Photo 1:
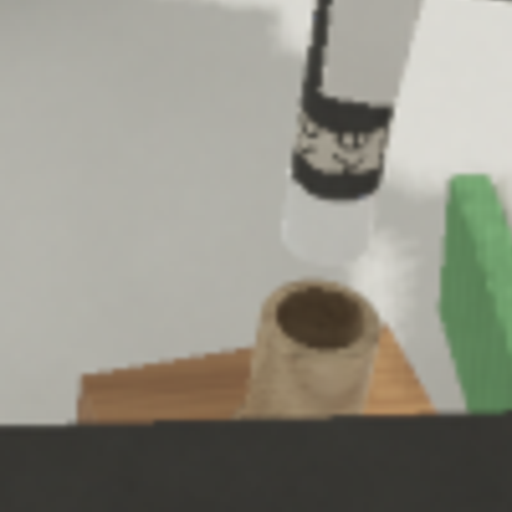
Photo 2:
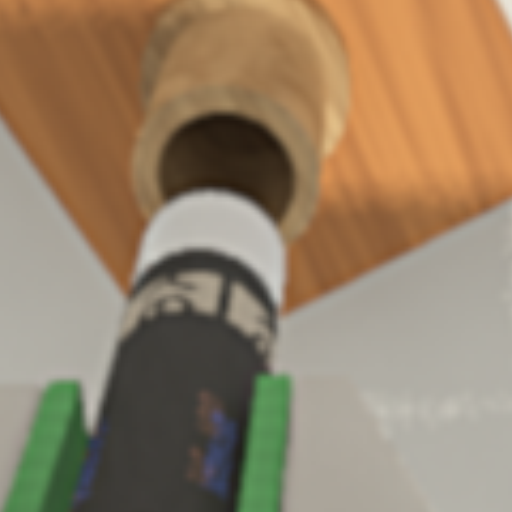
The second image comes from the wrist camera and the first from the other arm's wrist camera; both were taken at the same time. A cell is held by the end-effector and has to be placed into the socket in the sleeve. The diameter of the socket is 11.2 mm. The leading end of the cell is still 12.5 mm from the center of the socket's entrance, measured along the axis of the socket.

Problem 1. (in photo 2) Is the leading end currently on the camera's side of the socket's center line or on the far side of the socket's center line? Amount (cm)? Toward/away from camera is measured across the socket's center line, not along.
far side, 0.12 cm
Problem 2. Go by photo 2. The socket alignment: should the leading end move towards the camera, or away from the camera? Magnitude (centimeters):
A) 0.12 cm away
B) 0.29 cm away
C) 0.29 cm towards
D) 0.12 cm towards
D
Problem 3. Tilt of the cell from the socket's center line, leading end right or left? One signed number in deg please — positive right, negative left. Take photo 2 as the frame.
0
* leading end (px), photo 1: (325, 238)
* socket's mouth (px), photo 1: (321, 318)
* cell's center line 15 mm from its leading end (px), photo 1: (342, 137)
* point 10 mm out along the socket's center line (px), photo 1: (332, 257)
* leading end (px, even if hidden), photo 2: (214, 257)
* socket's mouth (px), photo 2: (226, 179)
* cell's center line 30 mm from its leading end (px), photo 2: (174, 466)
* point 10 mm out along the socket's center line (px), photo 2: (216, 228)
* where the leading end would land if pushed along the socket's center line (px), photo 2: (227, 194)
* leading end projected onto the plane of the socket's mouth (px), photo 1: (310, 316)
